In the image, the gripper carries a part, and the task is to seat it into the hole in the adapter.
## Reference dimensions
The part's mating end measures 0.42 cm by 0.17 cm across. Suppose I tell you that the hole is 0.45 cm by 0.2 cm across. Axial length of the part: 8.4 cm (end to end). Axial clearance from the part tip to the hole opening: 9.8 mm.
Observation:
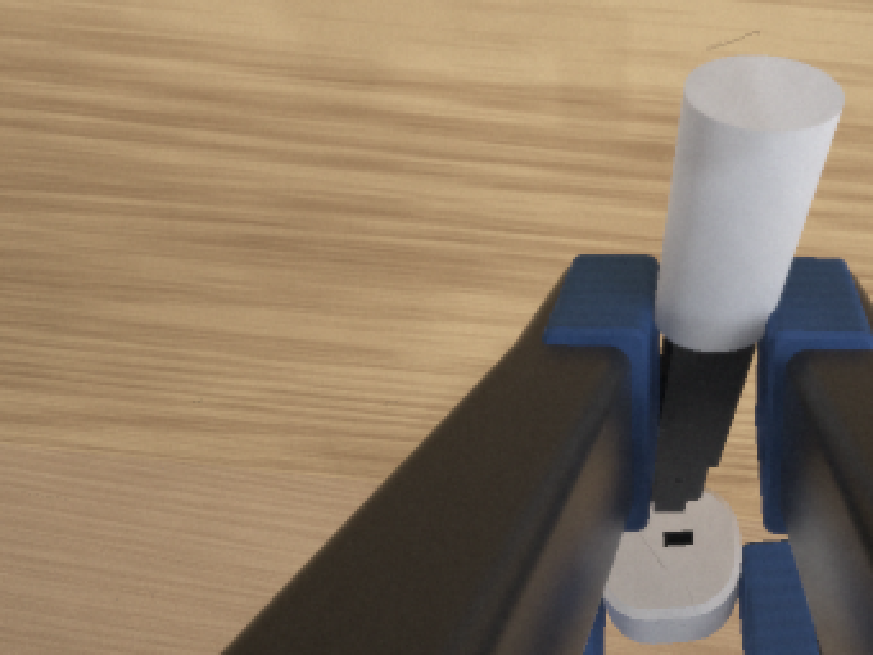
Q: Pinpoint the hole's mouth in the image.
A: (678, 538)

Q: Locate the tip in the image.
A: (668, 506)

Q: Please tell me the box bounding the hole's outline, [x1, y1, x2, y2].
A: [663, 530, 693, 546]

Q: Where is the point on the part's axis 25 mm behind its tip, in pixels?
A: (685, 433)

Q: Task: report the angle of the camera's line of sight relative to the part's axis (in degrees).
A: 19

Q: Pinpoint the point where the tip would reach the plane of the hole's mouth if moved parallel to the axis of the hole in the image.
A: (670, 528)

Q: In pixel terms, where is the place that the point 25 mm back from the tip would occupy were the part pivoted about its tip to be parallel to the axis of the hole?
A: (662, 434)

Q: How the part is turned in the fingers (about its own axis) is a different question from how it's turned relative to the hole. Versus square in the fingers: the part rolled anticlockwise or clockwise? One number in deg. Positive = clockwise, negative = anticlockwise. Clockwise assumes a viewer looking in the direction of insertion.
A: -4

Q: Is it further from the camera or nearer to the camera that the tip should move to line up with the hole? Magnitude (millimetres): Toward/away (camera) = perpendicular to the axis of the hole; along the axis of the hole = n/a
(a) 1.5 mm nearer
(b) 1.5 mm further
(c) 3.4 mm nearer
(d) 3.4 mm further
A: a

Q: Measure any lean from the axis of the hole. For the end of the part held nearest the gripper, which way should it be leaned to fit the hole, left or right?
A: left

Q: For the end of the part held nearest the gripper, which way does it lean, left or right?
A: right
